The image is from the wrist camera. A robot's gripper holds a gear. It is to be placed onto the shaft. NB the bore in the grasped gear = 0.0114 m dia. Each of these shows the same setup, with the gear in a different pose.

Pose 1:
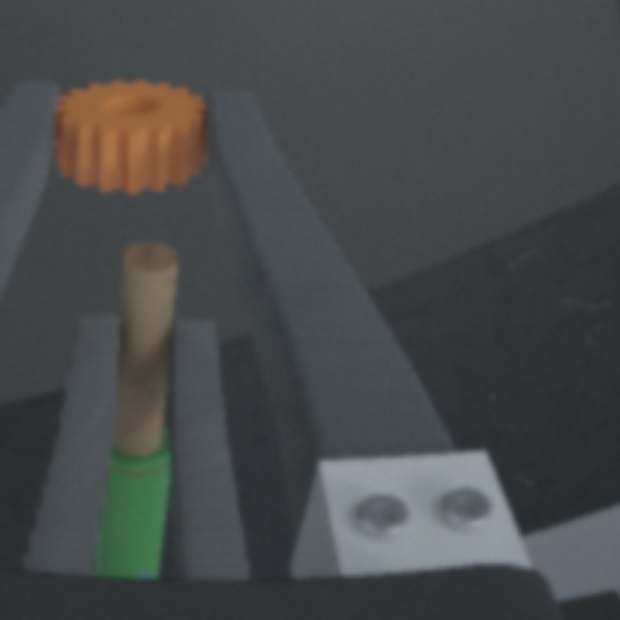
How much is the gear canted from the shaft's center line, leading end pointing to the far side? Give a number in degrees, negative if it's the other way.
-3.0
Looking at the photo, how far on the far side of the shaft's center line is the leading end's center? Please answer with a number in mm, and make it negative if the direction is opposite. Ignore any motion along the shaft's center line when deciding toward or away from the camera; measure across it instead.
2

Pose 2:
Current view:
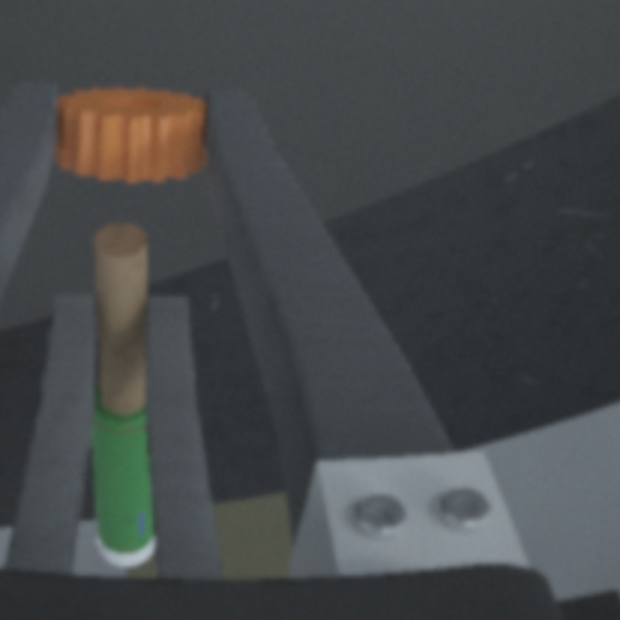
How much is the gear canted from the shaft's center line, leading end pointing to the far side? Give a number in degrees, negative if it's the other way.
-20.8
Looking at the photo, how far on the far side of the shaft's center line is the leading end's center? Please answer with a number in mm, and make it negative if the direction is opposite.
-1

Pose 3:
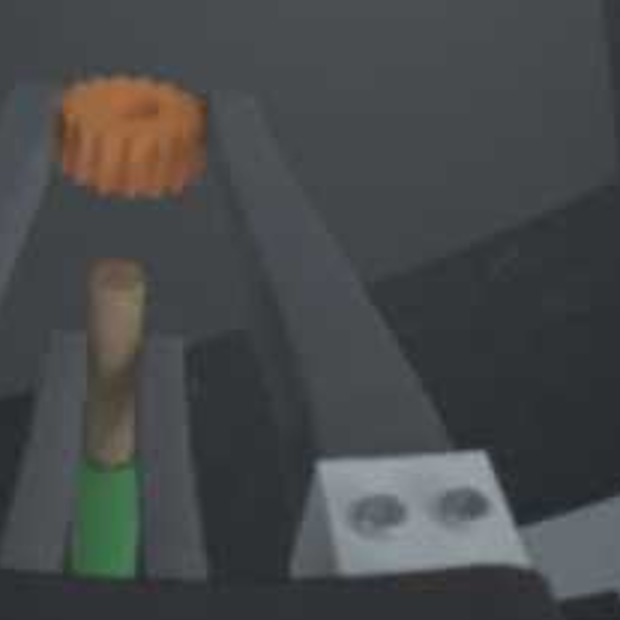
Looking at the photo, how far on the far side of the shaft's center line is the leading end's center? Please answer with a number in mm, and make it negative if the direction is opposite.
2
